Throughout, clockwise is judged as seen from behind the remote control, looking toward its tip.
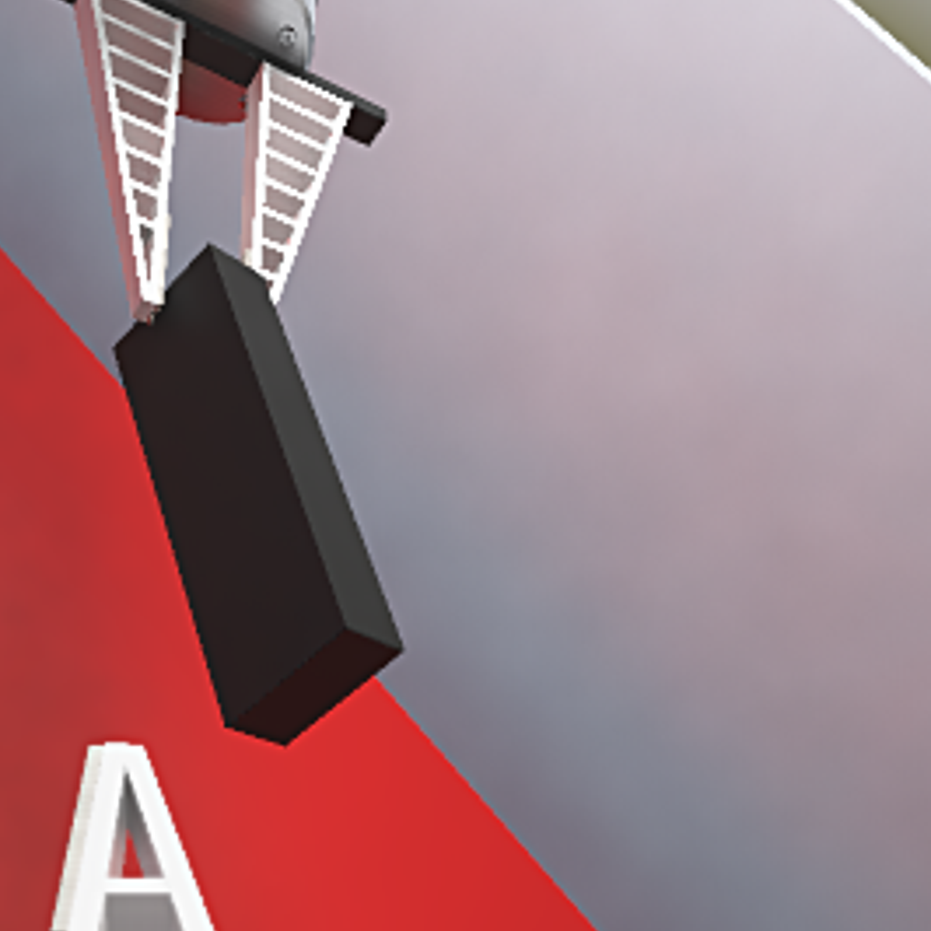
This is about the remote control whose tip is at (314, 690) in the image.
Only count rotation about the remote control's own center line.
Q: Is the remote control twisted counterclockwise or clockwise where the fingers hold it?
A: counterclockwise
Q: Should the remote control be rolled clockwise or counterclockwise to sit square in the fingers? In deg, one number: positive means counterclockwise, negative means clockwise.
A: -15
